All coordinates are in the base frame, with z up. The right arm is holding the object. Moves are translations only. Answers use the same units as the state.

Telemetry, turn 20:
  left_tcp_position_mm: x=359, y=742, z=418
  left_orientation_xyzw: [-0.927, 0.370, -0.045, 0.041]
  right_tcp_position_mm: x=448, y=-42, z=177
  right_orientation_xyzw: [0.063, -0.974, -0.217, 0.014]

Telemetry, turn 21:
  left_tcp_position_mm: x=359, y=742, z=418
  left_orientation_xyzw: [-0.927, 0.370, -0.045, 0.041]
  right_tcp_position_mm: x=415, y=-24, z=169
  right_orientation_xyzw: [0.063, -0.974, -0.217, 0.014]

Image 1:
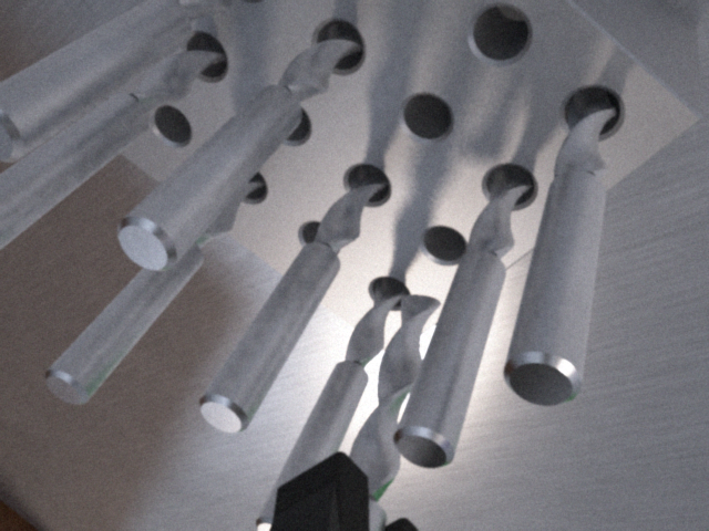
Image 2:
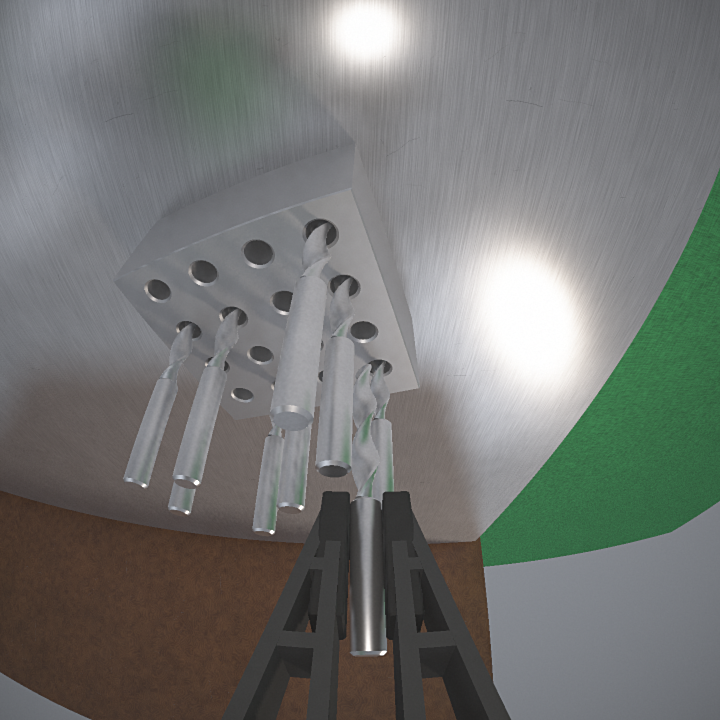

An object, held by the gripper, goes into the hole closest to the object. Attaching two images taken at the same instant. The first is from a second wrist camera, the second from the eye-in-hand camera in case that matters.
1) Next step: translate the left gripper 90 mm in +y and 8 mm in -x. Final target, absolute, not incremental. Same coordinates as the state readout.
x=351, y=832, z=418
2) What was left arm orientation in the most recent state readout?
[-0.927, 0.370, -0.045, 0.041]
